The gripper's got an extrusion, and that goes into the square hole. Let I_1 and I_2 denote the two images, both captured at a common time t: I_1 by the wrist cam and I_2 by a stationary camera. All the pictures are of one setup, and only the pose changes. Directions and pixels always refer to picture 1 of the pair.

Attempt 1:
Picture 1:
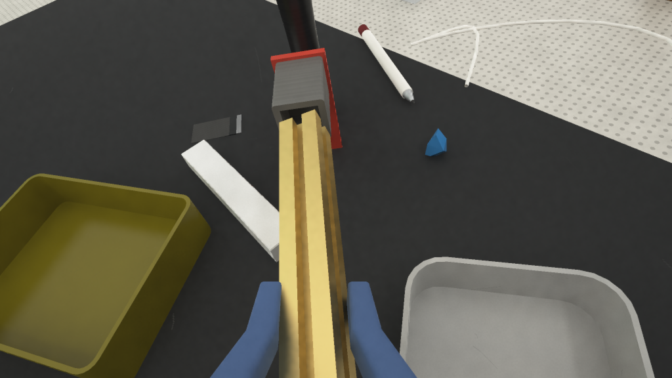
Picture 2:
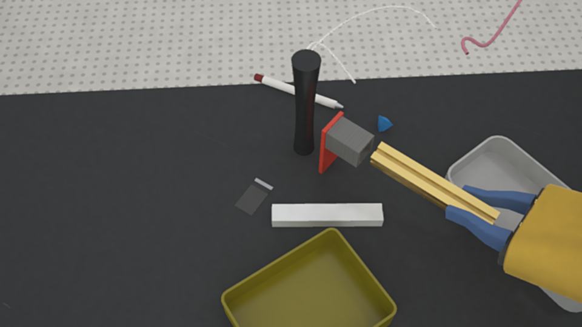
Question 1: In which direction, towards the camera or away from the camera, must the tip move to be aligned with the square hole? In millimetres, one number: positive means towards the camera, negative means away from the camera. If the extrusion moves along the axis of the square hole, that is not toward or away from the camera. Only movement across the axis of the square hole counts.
-5.1
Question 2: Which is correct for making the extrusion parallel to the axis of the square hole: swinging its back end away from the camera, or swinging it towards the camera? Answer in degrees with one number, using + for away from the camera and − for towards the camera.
-2
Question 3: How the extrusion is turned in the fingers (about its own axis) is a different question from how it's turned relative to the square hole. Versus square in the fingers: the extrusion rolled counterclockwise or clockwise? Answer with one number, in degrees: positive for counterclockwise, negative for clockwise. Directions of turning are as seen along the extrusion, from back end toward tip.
24
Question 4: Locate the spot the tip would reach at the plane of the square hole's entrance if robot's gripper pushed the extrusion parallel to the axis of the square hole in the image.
(305, 115)
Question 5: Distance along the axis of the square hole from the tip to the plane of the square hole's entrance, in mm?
10.4 mm

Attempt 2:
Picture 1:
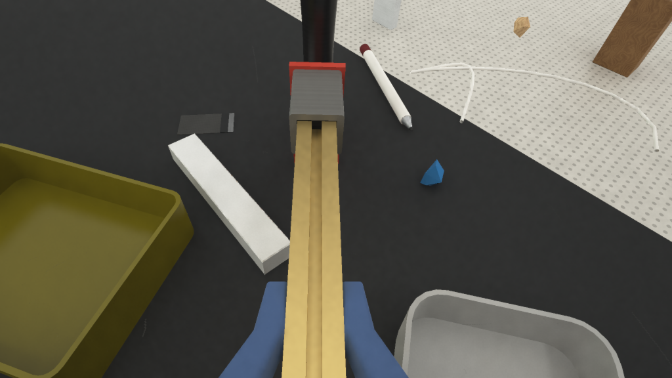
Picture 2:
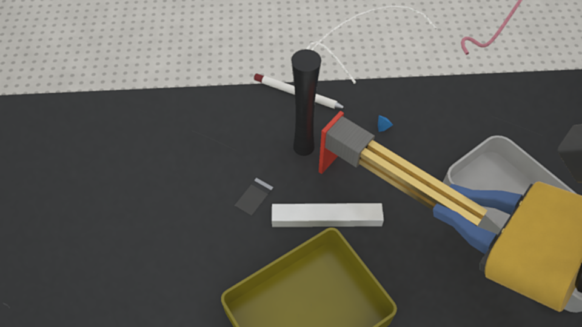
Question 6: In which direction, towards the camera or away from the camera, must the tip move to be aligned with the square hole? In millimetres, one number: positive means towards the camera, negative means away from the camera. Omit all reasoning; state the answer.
0.0
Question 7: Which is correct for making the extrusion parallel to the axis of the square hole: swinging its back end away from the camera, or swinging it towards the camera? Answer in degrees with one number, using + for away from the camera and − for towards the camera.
0
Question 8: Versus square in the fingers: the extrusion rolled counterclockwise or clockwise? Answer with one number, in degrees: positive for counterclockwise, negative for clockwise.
0
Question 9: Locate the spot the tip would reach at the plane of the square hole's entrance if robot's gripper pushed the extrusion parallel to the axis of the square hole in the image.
(316, 135)
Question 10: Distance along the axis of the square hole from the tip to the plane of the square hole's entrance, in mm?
0.2 mm

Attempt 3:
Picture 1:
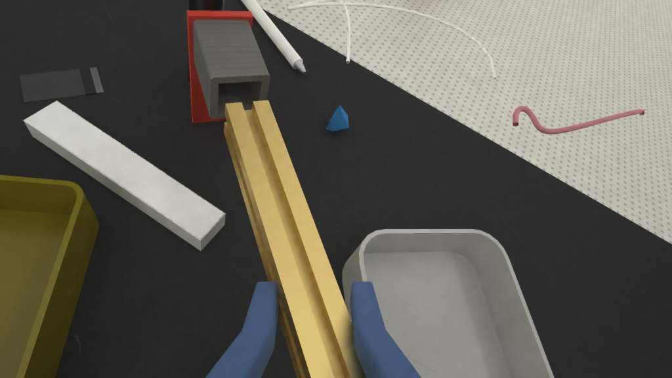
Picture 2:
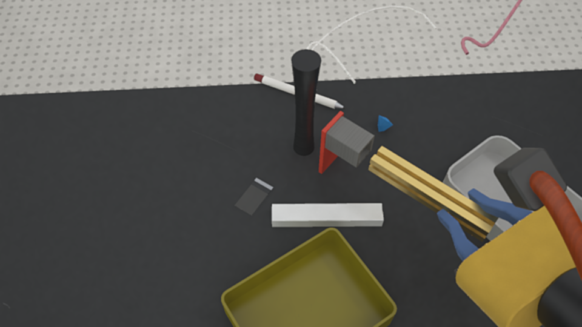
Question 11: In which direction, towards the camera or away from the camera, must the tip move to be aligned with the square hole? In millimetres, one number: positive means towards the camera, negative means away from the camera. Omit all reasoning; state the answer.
0.2
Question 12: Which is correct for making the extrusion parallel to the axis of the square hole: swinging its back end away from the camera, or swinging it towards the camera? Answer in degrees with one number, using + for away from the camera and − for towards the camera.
0
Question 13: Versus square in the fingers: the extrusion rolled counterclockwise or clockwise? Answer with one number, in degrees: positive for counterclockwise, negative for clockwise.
-14
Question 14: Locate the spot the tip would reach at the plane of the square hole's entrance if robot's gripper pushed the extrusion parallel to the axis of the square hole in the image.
(239, 98)
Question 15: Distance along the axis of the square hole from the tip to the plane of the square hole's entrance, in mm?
11.9 mm
